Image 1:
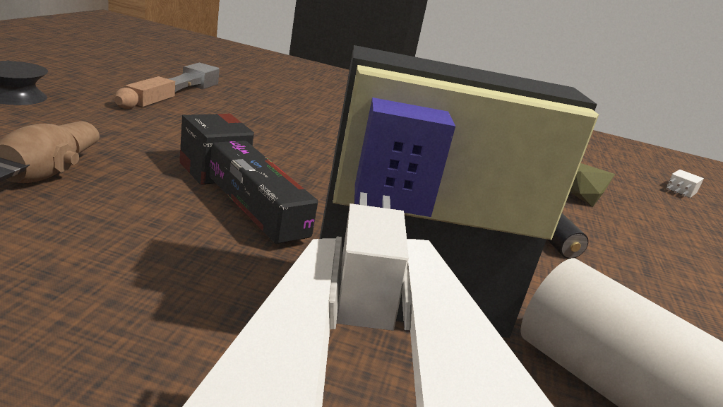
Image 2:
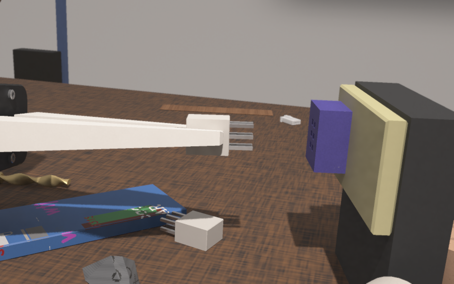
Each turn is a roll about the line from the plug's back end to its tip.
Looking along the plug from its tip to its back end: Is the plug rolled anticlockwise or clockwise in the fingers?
Anticlockwise
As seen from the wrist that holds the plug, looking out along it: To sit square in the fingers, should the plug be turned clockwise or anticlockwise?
Anticlockwise
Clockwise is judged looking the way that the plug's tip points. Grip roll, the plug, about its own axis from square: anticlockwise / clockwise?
Clockwise
